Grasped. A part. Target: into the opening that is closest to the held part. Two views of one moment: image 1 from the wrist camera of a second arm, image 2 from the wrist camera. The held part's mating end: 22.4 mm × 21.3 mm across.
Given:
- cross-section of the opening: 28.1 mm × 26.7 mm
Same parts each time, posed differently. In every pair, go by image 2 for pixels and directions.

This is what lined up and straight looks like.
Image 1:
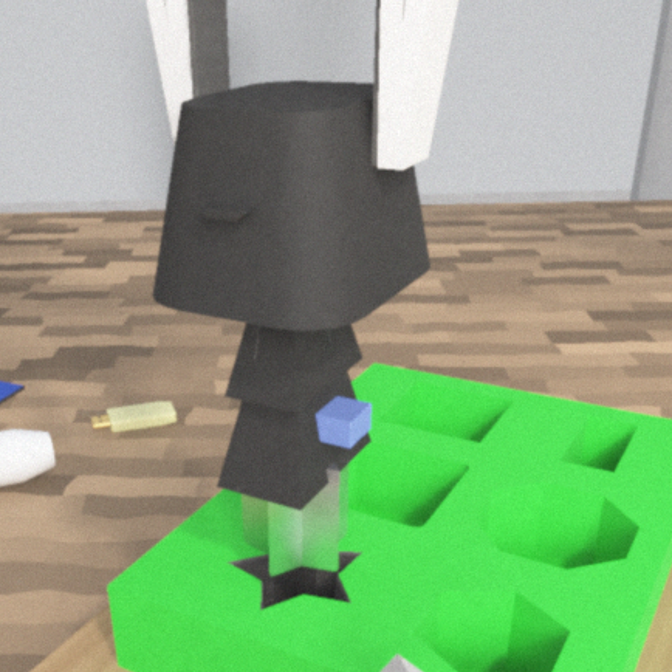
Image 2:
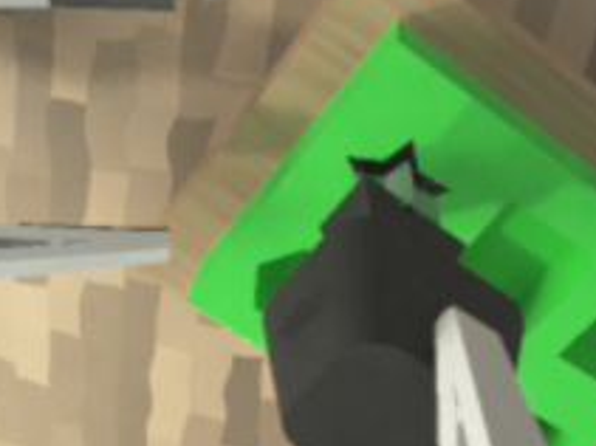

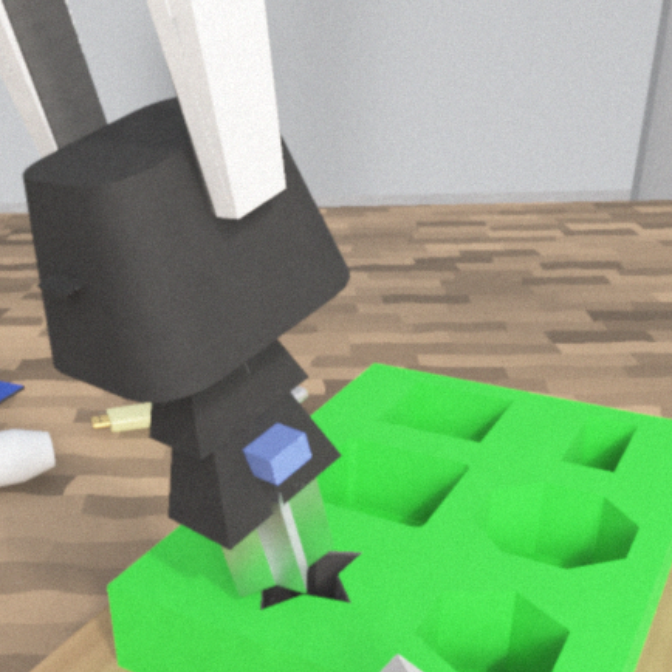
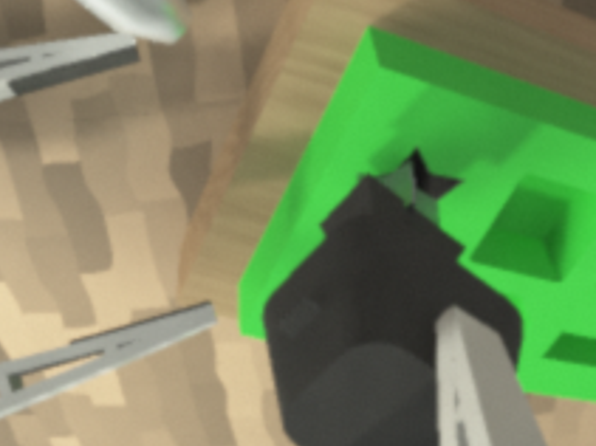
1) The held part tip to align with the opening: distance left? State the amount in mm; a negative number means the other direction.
-4.3
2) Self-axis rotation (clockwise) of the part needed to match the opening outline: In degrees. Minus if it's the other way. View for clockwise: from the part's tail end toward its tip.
-16
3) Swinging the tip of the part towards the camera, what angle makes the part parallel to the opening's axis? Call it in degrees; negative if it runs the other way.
13
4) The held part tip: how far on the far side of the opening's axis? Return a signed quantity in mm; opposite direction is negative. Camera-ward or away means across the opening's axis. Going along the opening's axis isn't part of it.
-4.3
